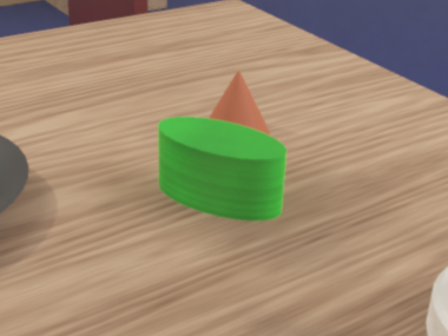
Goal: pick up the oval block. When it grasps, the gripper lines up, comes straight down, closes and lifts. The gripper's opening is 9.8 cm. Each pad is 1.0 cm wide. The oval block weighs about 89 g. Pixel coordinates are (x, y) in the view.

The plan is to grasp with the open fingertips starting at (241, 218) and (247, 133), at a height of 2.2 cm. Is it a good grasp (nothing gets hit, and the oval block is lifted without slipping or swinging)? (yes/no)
yes
